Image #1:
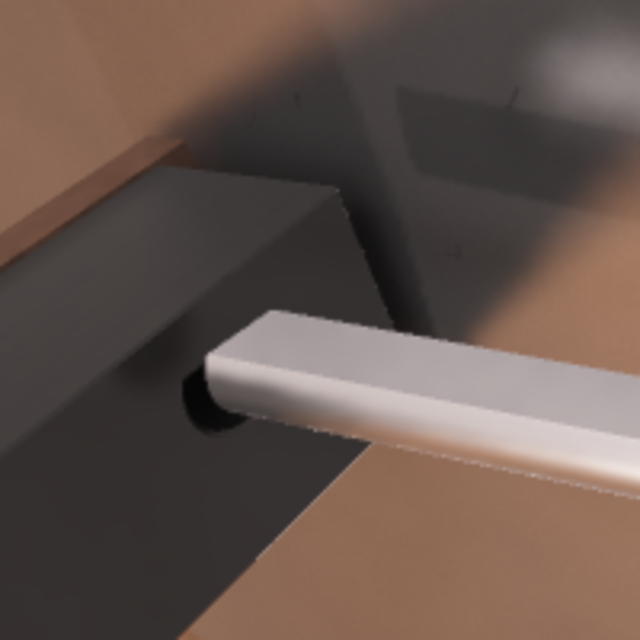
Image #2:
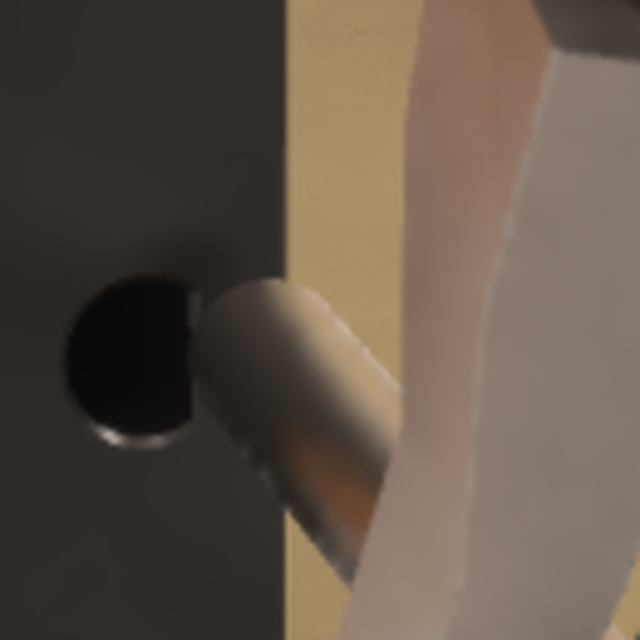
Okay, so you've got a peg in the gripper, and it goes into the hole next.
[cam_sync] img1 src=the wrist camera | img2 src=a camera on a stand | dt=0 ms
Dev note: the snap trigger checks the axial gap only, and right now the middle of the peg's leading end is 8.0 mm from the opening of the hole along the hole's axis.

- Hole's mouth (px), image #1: [232, 379]
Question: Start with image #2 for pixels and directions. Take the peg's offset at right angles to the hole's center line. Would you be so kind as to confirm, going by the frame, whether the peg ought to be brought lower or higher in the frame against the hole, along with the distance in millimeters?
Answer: Lower, 2 mm
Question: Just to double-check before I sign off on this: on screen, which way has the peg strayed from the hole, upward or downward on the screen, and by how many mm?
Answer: Upward, 2 mm
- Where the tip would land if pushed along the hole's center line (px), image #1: [195, 347]
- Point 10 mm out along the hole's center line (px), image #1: [292, 391]
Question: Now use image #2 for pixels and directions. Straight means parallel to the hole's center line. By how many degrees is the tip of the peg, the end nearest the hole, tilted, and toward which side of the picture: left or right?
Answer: 5° to the right
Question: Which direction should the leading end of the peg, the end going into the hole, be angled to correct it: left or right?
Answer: left
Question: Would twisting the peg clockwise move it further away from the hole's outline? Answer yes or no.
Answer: Yes
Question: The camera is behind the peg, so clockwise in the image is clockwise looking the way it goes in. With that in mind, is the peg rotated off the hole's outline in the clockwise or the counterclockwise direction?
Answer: It's rotated off in the clockwise direction.
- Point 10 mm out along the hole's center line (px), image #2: [191, 395]
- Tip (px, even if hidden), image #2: [264, 353]
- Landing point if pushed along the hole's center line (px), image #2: [229, 327]
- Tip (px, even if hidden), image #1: [243, 357]
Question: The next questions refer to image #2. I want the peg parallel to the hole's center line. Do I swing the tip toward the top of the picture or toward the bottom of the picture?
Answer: Down
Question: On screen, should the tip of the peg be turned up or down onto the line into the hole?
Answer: down
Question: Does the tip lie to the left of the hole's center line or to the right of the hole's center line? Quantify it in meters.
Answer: Right, 0.007 m
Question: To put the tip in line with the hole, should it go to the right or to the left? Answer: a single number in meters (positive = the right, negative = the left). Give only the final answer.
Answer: -0.007
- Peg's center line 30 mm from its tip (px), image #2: [378, 489]
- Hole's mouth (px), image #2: [148, 361]
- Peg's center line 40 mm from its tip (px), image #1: [543, 416]
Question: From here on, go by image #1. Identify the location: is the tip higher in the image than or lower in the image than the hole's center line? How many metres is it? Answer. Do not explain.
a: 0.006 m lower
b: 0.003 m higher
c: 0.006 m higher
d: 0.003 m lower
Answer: b
